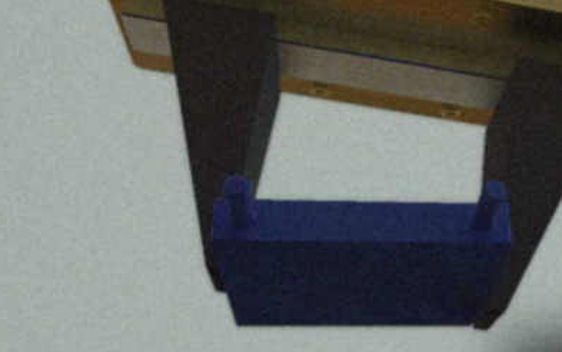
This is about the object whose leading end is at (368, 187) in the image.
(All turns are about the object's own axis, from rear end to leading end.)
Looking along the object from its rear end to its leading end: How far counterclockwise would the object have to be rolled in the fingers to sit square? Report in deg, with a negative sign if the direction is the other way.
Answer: 7.9
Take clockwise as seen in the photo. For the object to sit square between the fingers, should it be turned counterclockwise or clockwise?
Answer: Clockwise
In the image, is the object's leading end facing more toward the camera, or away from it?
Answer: Toward
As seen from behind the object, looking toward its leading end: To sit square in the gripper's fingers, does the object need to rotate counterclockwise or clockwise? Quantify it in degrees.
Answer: Counterclockwise, 7.9°
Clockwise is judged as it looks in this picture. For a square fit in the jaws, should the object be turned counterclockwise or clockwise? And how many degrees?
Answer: Clockwise, 7.9°
